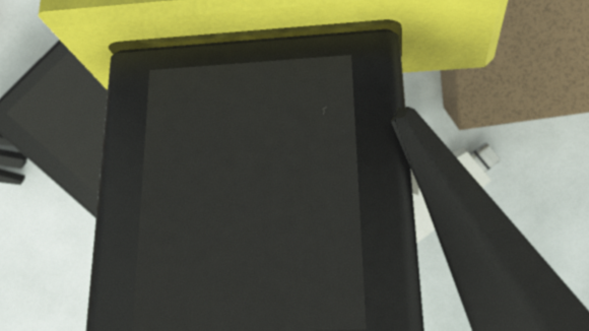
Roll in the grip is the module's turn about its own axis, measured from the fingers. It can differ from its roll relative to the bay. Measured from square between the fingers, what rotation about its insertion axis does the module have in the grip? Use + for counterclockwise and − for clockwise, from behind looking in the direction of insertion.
-23°
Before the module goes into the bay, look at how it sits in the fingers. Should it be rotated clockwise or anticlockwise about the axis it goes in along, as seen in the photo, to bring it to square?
It should be rotated anticlockwise.
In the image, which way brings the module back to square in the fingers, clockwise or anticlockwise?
anticlockwise
